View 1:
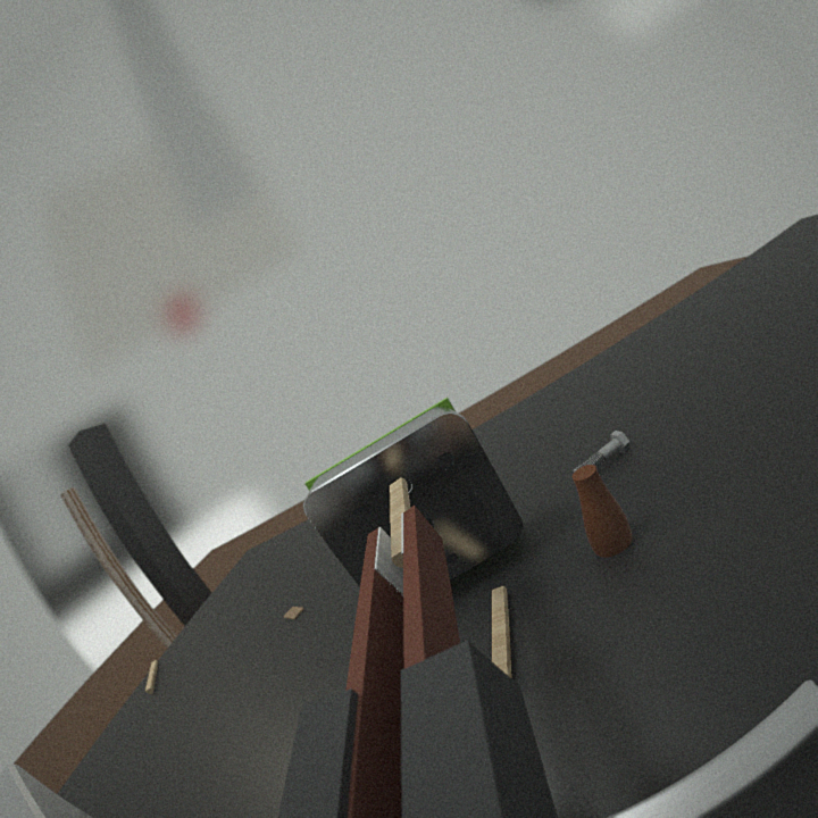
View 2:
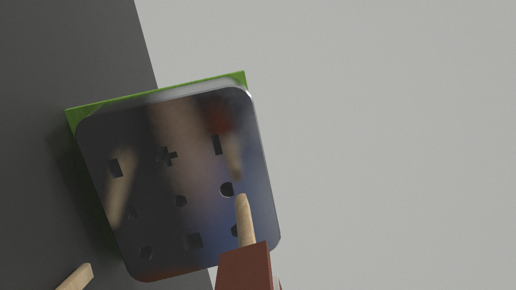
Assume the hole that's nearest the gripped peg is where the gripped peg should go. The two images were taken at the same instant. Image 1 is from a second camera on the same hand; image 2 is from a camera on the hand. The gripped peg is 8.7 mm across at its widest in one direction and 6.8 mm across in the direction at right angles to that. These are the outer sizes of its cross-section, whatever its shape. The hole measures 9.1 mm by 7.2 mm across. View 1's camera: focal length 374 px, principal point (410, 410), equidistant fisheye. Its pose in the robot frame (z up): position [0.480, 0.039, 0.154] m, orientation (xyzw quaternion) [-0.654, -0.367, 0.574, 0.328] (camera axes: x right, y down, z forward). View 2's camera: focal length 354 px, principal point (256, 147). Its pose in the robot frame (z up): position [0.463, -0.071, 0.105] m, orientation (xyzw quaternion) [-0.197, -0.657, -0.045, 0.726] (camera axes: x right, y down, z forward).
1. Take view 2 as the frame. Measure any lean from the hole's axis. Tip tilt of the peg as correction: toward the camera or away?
As correction, the tip should be tilted 2° toward the camera.
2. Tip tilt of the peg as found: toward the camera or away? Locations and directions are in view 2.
As found, the tip is tilted 2° away from the camera.
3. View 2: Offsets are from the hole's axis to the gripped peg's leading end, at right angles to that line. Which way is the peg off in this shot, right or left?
It's off to the right.
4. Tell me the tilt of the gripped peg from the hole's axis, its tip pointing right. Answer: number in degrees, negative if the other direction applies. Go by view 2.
2
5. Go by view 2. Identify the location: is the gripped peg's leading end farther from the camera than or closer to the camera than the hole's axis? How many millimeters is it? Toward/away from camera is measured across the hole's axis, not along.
0.4 mm closer
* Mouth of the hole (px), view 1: (403, 486)
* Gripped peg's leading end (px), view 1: (398, 485)
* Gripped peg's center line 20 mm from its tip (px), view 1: (399, 499)
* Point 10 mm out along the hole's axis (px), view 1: (404, 491)
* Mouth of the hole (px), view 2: (228, 189)
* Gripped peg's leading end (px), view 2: (242, 201)
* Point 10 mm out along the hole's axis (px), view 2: (229, 197)
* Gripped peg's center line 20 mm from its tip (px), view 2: (245, 220)
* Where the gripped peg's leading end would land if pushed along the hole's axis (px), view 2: (240, 187)
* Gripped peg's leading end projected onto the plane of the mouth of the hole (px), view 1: (397, 476)
